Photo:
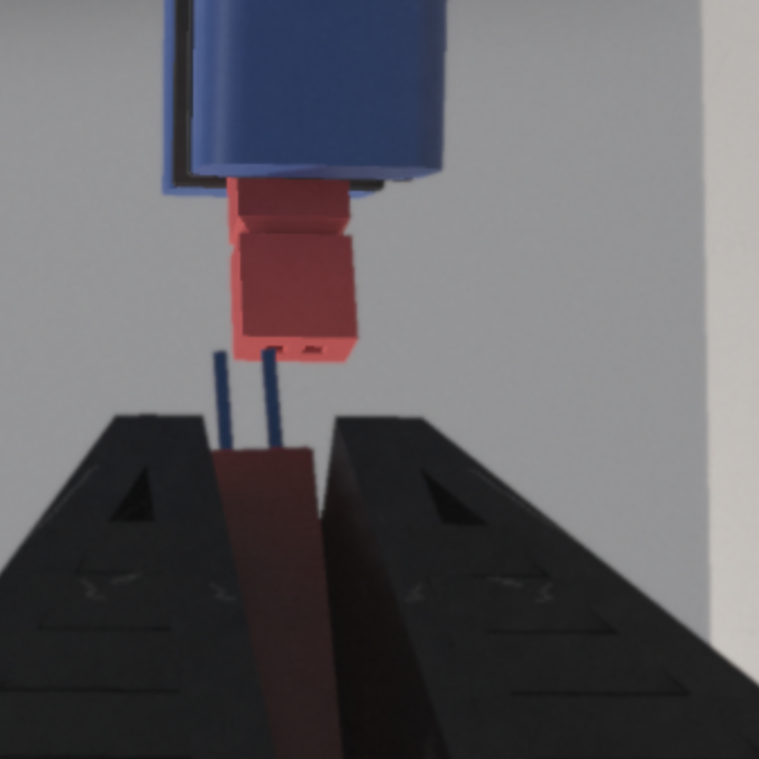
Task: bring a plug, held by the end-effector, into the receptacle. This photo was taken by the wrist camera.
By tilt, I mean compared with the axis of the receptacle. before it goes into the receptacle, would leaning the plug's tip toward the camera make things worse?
no
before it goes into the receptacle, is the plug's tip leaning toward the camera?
no
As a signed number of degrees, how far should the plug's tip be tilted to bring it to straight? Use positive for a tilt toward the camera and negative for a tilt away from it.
+8°
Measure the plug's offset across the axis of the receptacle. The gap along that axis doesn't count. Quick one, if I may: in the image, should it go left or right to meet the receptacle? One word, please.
right
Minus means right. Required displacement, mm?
-2.9 mm
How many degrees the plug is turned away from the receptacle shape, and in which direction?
6° counterclockwise
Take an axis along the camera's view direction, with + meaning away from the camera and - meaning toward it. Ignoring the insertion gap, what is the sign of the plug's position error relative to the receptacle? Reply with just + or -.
-
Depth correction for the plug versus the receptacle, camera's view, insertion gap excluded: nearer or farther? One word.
farther
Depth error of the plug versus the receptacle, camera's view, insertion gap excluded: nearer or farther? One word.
nearer
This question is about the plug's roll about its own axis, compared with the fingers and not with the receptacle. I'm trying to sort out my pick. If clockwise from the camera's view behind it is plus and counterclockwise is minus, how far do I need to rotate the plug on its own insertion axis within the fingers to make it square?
6°
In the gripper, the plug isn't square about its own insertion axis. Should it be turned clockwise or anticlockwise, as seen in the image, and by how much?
clockwise, 6°
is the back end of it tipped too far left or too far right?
right
